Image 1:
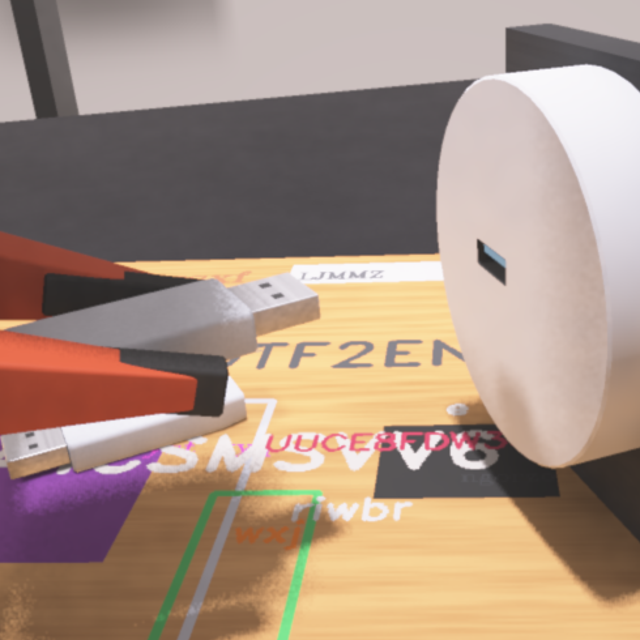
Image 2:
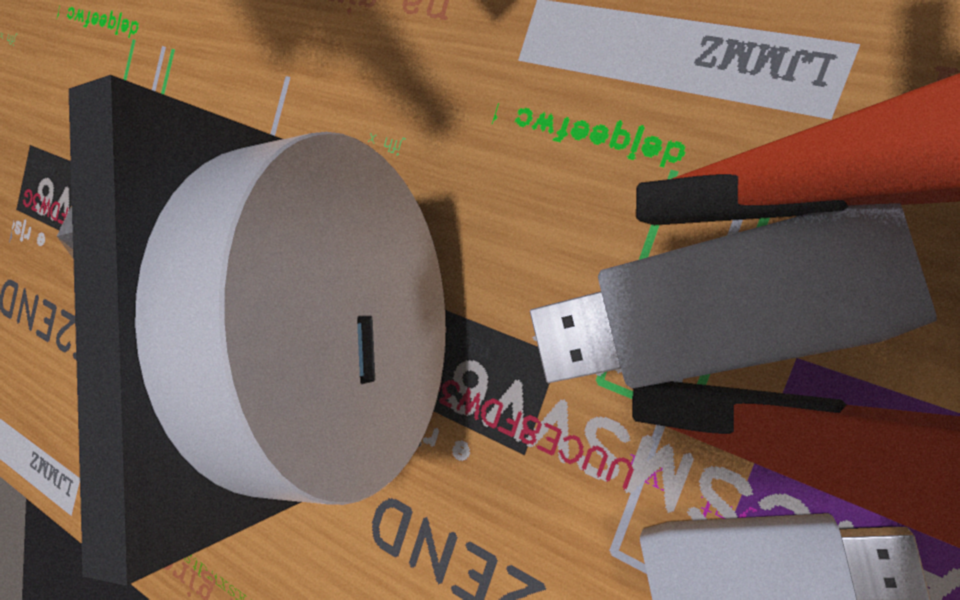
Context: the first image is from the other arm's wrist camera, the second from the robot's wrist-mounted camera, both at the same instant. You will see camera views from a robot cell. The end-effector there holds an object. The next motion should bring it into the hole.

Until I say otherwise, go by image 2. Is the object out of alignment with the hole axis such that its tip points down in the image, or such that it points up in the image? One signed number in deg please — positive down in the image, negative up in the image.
+11
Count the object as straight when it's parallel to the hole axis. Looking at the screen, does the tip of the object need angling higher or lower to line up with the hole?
Higher
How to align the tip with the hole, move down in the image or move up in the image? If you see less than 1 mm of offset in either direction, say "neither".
neither
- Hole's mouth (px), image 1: (491,261)
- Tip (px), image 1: (304,294)
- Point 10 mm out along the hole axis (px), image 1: (438,271)
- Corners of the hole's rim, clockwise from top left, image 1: (476,237), (506,260), (506,287), (477,263)
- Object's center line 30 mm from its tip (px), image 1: (123,343)
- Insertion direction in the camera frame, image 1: [0.94, -0.18, 0.30]
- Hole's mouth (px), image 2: (366,349)
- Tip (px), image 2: (541,345)
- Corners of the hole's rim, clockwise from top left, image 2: (356,315), (372,315), (375,381), (360,385)
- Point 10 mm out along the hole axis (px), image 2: (413,347)
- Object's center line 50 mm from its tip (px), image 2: (907,261)
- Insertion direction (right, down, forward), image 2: [-0.91, 0.06, 0.40]
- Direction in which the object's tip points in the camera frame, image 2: [-0.89, 0.25, 0.38]
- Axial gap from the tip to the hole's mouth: 33.7 mm
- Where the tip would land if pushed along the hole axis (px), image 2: (366,350)
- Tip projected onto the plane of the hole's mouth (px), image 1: (490,261)
